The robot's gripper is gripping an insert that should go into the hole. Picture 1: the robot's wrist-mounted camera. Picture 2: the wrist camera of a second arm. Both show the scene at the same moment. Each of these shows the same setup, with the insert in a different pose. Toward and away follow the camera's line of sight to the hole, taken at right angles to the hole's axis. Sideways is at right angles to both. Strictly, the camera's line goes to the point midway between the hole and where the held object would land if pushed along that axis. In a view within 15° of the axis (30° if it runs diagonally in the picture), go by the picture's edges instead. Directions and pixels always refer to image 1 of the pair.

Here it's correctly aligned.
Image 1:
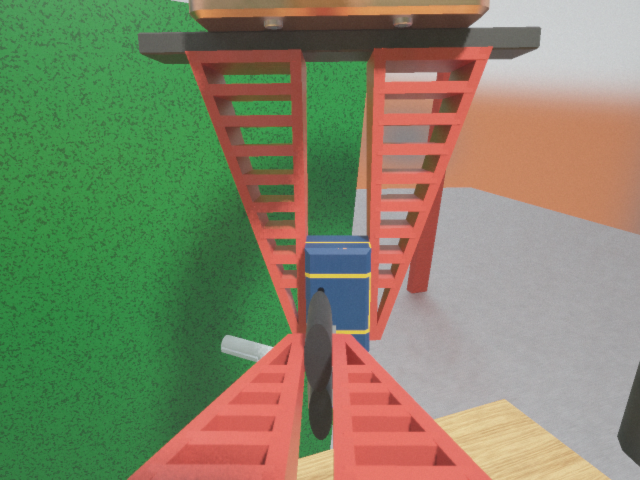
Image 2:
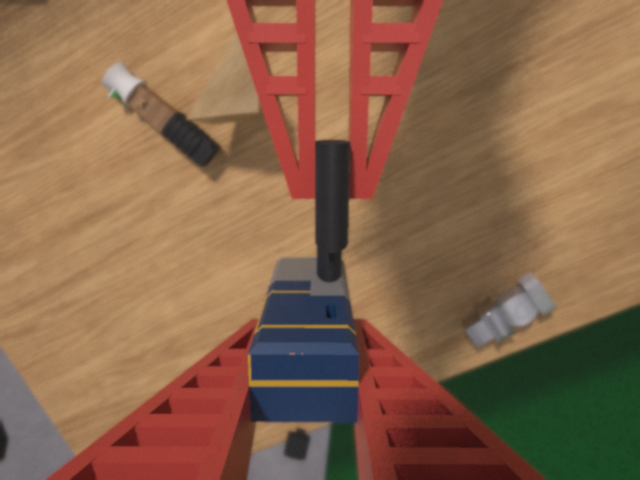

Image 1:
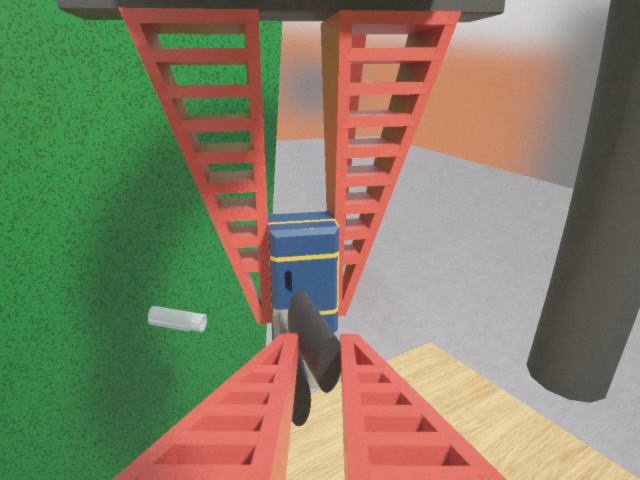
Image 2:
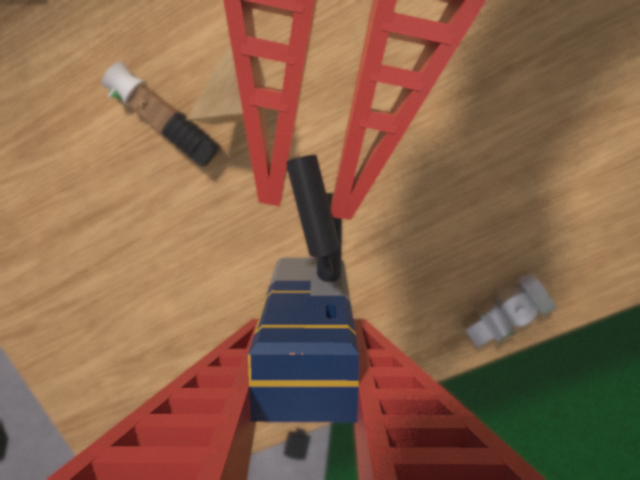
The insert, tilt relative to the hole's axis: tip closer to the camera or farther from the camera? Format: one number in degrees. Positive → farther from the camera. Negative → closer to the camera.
-10
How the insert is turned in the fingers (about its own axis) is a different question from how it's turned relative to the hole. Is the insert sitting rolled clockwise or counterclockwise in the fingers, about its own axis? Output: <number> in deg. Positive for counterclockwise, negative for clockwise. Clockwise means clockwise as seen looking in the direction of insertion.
-3
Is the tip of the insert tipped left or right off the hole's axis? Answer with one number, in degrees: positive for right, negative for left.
-13

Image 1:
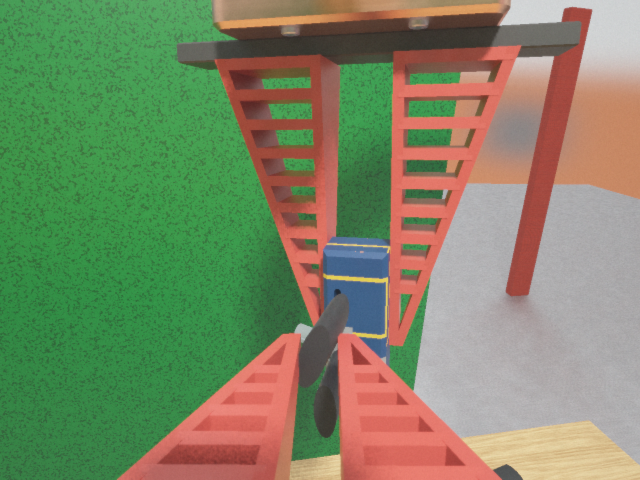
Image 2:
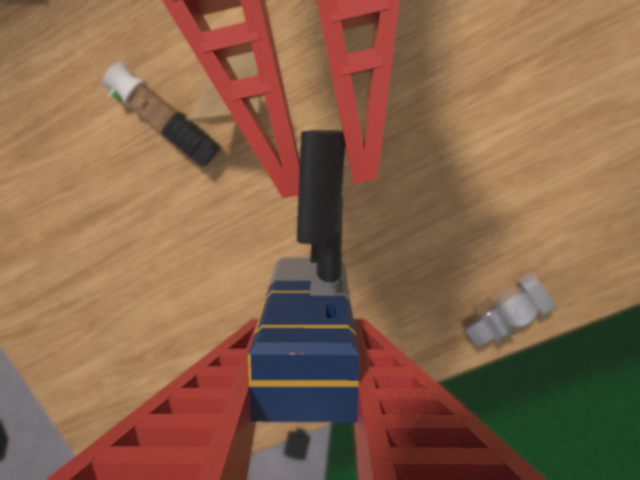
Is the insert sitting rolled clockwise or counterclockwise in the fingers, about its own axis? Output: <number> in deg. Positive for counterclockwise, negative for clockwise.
-18
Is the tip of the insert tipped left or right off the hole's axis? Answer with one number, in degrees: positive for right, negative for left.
3
